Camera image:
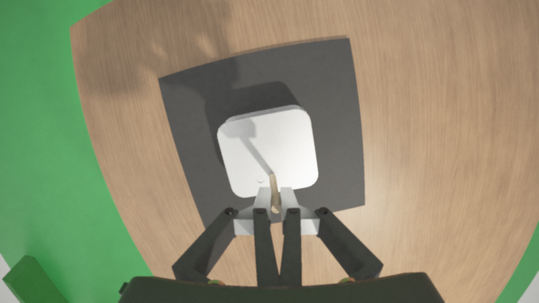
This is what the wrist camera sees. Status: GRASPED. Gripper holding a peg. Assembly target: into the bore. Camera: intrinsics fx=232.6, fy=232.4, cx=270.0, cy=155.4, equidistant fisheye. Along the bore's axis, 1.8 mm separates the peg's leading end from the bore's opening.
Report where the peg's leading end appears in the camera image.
[272, 176]
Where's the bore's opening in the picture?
[260, 179]
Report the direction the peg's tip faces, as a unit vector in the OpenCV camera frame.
[-0.03, -0.23, 0.97]
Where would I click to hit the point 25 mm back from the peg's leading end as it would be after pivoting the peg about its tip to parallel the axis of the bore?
[272, 191]
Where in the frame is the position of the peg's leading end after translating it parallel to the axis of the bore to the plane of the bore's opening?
[272, 175]
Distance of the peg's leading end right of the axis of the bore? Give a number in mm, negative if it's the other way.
9
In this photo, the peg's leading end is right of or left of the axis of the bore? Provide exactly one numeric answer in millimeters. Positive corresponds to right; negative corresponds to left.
9
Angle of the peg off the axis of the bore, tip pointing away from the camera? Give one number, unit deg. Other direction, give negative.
6
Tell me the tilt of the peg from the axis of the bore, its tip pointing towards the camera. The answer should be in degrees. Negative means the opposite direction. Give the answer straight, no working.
-6
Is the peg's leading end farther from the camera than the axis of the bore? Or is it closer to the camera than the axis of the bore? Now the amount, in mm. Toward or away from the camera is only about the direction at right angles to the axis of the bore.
4 mm closer
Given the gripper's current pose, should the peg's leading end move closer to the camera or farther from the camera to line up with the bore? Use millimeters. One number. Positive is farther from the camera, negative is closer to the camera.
4
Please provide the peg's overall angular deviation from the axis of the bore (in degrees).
6
